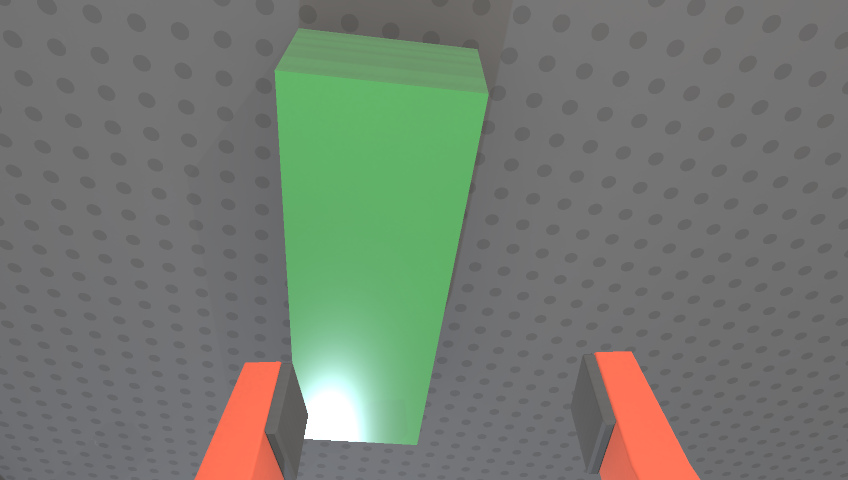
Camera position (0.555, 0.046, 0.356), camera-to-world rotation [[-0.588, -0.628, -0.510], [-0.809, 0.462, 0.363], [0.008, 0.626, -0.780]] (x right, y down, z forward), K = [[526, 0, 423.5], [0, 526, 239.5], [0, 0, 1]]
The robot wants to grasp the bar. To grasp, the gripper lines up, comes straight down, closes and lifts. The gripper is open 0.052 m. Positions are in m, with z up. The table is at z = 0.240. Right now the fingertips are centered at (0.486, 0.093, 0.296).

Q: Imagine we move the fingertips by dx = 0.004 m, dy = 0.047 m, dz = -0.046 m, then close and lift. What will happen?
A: A finger hits the bar on the way in.
